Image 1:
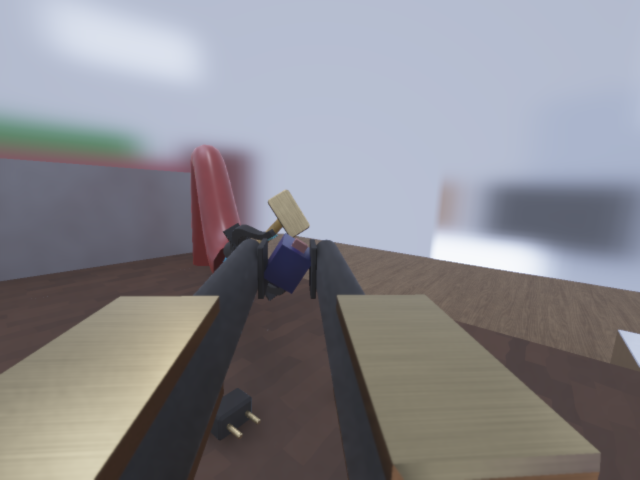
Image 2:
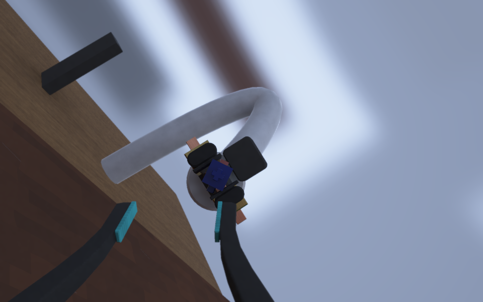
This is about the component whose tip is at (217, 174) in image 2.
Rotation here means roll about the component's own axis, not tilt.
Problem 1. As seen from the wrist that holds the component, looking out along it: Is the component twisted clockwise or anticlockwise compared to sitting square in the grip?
Clockwise
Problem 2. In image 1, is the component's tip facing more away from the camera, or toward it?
Away
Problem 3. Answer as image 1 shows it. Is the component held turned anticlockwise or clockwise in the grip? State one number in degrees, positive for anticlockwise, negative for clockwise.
-31.9
